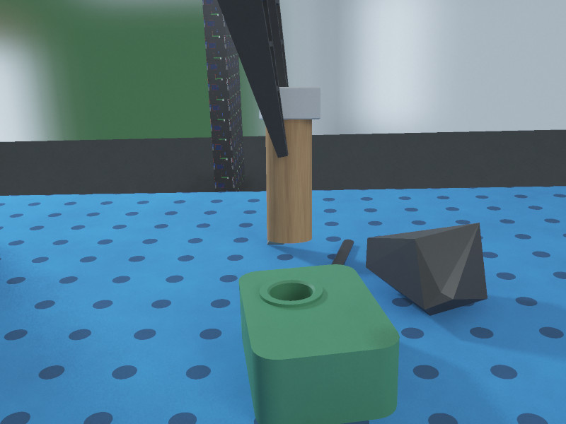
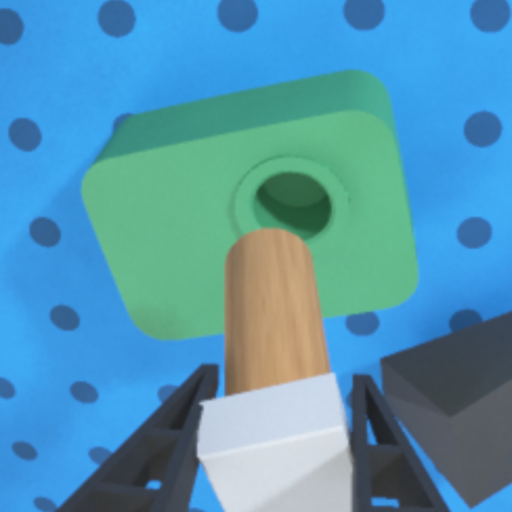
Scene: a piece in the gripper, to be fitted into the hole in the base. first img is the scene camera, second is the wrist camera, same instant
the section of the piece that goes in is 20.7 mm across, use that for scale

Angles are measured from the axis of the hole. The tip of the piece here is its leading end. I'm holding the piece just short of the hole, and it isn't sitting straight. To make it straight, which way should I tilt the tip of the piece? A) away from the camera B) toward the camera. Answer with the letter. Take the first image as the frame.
A

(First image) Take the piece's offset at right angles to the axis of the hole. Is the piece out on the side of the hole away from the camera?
No

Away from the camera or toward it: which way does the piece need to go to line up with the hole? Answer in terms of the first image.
away

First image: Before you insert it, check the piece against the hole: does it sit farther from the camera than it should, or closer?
Closer
